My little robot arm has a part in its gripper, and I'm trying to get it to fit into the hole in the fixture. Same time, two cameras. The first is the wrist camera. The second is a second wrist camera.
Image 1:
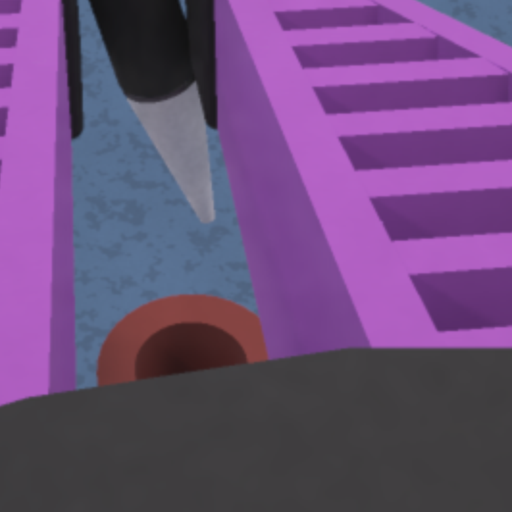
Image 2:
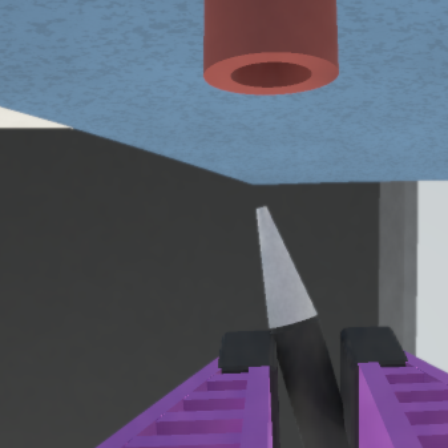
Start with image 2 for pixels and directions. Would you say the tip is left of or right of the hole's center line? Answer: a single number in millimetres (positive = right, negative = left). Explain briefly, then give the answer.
Tip at [261, 207], hole at [271, 75]
Gap along the axis ≈ 22.9 mm
Pushed straight in, it lands at [258, 80]
Its miss has a component of 12.5 px left
Scale that way ≈ 5.81 px/mm
Offset = 12.5 / 5.81 = 2.2 mm
Final answer: -2.2
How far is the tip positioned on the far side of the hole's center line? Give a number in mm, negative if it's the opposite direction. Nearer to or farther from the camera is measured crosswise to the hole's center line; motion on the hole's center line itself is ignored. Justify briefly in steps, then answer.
Image 2: tip at [261, 207], hole at [271, 75]
Image 1: tip at [207, 218], hole at [191, 366]
Let g be the gap along the axis, d the offset away from image 2's camera, and s the offset to the right in image 2
s ≈ -2.1 mm
In image 2 it looks 22.5 mm out along the axis: 0.95 g + 0.32 d = 22.5
In image 1 it looks 16.2 mm out along the axis: 0.62 g + 0.78 d - 0.06 s = 16.2
Solving: g = 22.9 mm, d = 2.4 mm
Final answer: +2.4
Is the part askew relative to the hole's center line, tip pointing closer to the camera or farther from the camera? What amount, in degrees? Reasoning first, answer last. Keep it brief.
If it were straight, the part would be seen about 81° from end-on
It's seen about 86° from end-on
Its tail end leans 86 - 81 = 5° farther from the camera, so its tip points closer to the camera
Final answer: 5° closer
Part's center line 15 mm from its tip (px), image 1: [173, 115]
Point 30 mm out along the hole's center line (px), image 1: [190, 189]
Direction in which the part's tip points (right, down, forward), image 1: [0.25, 0.82, 0.52]
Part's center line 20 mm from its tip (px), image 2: [293, 320]
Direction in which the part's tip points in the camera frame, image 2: [-0.26, -0.95, -0.19]
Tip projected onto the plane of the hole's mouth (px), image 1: [207, 349]
